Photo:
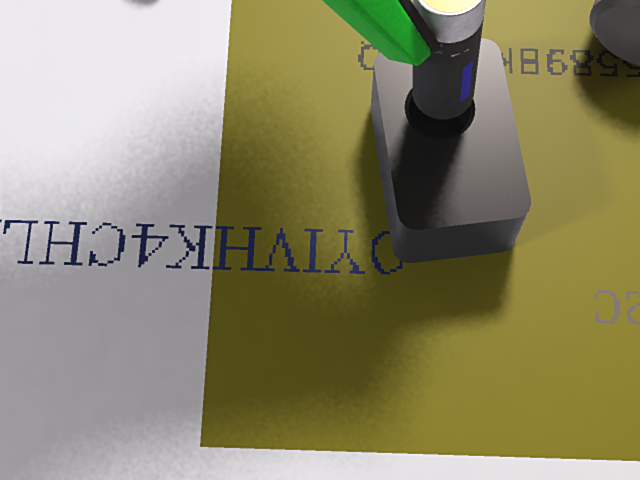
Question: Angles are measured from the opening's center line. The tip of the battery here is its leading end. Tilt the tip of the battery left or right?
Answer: Left
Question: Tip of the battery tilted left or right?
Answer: Right
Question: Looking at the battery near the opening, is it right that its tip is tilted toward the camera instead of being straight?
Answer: No
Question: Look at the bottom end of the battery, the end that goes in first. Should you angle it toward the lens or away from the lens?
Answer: toward
